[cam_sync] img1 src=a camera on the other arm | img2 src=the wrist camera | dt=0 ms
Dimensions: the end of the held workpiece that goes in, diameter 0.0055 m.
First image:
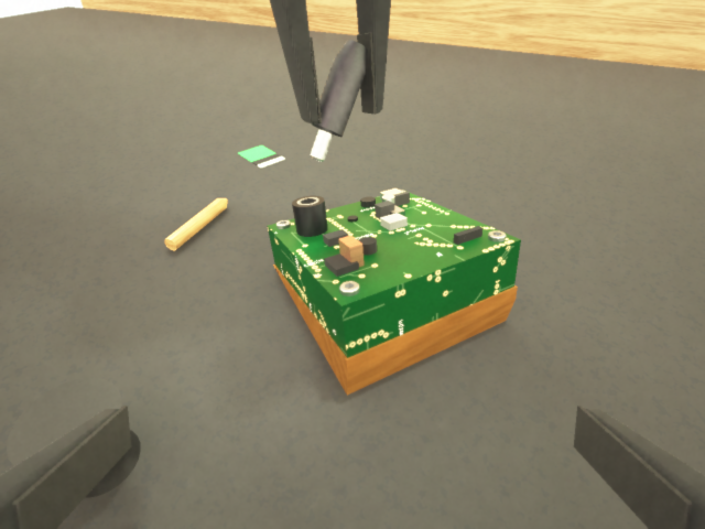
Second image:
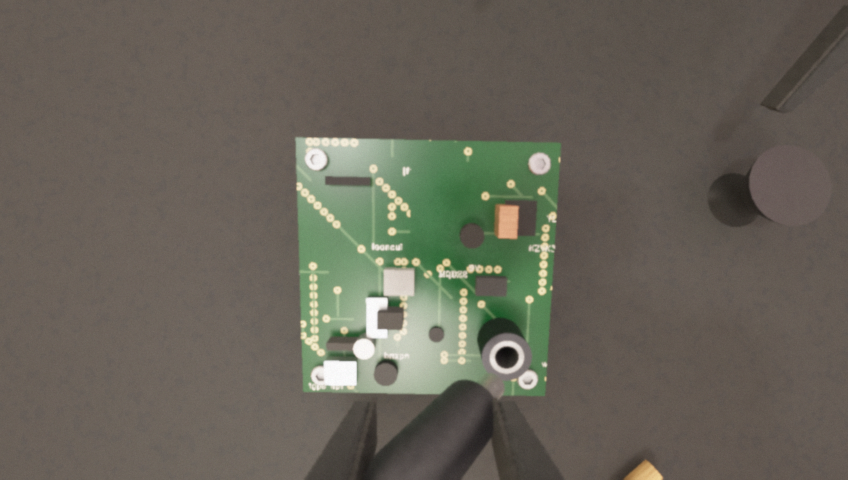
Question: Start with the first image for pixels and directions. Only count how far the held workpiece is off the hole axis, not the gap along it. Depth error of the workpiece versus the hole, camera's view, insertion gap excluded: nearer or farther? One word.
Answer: farther
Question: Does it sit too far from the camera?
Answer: Yes.
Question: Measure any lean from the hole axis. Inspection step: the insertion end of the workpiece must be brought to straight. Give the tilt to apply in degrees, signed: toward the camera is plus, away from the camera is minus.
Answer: -14°
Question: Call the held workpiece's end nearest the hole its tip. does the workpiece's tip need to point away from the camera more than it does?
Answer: yes
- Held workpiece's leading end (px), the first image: [316, 160]
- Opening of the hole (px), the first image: [308, 201]
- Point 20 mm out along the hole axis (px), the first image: [300, 147]
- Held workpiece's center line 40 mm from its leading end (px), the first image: [356, 48]
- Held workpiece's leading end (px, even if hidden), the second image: [494, 383]
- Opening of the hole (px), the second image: [506, 357]
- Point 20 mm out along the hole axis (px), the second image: [523, 399]
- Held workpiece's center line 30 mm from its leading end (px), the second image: [417, 470]
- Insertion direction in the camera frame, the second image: [0.00, -0.15, 0.99]
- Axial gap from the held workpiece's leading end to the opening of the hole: 15 mm
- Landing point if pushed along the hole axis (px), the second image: [485, 355]
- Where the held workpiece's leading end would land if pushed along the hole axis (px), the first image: [321, 198]
